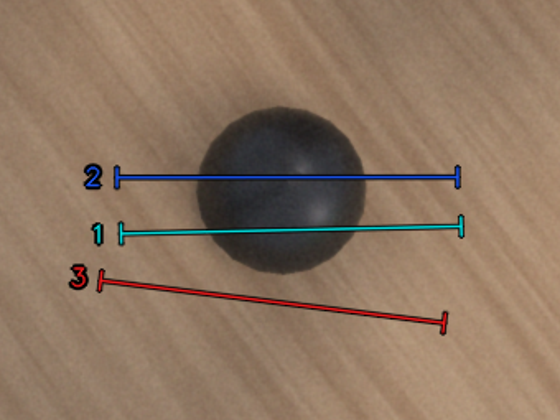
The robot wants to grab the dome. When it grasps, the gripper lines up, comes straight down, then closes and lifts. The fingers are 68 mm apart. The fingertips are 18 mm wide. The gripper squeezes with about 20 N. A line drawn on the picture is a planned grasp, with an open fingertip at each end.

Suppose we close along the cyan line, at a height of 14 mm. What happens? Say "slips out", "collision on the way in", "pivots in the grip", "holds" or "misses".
slips out
